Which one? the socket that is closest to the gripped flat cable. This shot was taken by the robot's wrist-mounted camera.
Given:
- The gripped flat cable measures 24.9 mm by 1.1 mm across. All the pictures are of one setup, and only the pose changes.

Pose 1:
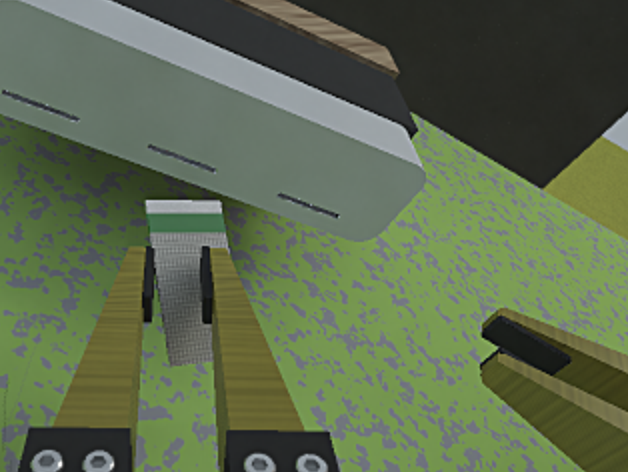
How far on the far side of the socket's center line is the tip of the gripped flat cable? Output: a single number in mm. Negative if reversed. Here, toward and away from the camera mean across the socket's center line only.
-9.9
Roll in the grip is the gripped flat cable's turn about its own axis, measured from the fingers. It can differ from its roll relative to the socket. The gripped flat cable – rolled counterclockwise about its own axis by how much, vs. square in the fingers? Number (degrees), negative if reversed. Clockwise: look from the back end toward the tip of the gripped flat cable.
-26
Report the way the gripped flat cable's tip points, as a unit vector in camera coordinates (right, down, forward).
[-0.15, -0.95, 0.28]
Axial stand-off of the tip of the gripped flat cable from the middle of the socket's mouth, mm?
34.0 mm

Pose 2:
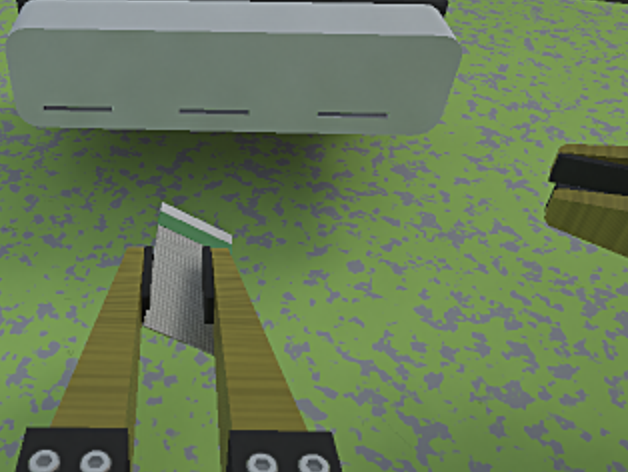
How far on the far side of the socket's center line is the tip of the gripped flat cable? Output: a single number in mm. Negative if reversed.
2.4
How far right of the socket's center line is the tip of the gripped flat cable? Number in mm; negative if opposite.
-6.1
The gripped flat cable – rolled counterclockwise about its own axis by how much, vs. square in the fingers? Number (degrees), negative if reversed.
-29
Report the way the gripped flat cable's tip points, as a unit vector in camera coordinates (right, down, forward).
[0.09, -0.67, 0.73]
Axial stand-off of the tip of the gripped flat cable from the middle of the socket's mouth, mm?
57.0 mm
